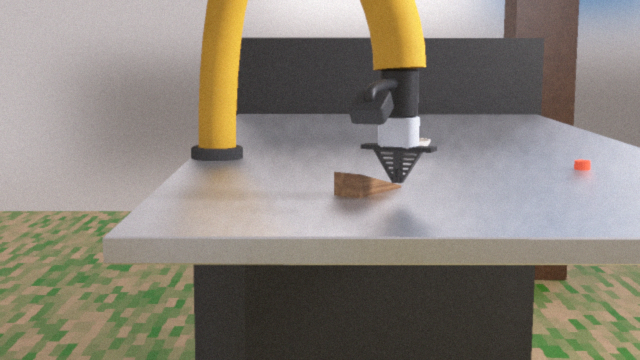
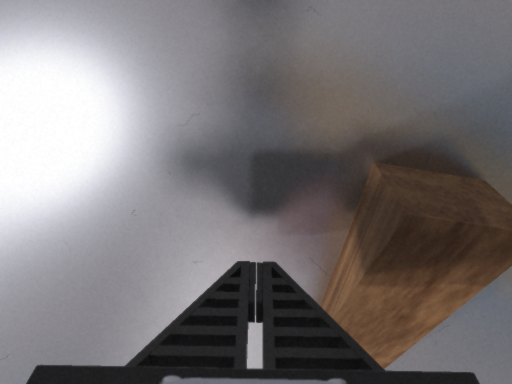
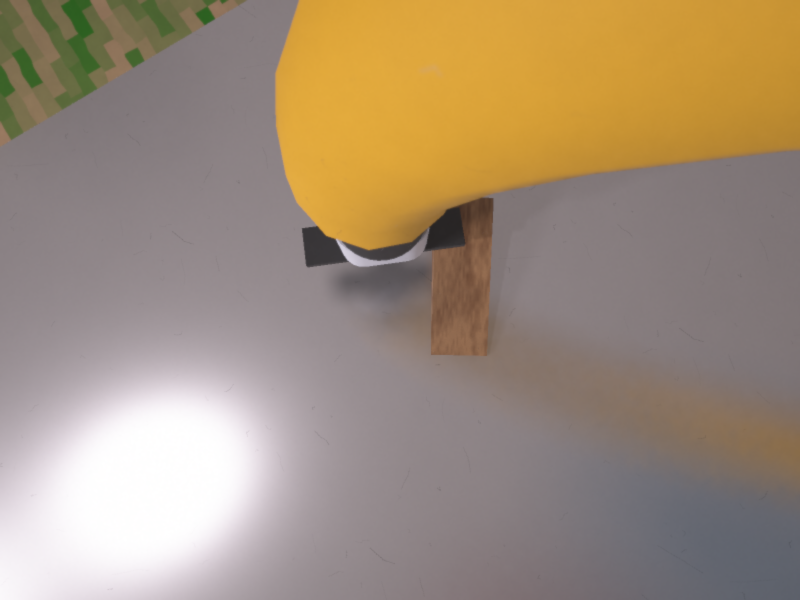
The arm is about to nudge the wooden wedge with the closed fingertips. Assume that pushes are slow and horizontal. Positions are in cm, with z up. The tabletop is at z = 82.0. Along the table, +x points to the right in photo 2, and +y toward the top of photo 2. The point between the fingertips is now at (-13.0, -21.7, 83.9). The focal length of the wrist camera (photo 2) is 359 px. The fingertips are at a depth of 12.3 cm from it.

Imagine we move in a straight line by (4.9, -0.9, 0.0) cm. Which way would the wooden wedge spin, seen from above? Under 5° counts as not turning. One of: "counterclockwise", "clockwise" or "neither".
neither
